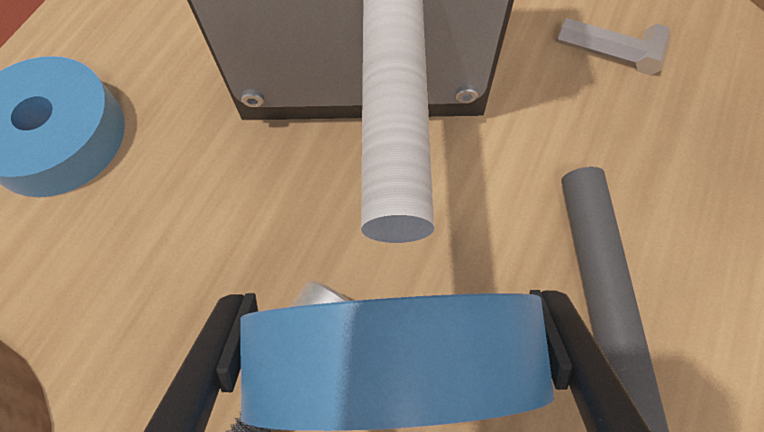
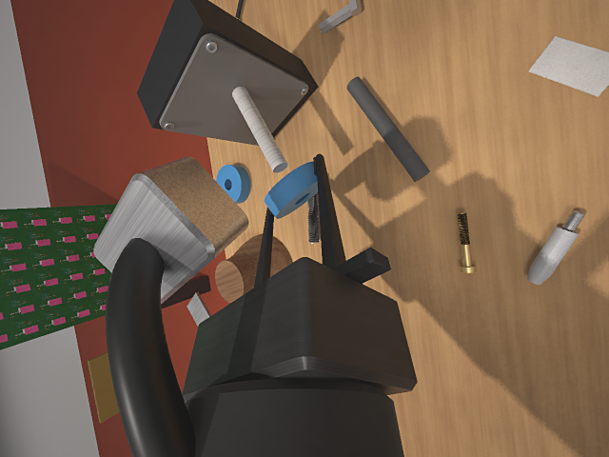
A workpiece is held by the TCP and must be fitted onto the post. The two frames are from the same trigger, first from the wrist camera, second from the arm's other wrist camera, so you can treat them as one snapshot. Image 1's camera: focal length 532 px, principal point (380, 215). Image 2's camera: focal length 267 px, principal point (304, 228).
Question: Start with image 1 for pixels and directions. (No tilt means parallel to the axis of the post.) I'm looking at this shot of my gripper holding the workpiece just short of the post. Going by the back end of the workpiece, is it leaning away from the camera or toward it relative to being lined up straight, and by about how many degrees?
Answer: Away from the camera, 11°
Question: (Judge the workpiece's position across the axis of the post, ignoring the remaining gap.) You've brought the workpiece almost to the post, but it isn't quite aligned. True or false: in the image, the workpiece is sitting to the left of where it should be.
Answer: True
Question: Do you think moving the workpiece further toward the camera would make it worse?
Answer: No
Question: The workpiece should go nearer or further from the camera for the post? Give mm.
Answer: Nearer, 3.3 mm.
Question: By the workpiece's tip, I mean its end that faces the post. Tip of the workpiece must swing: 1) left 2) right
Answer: 2
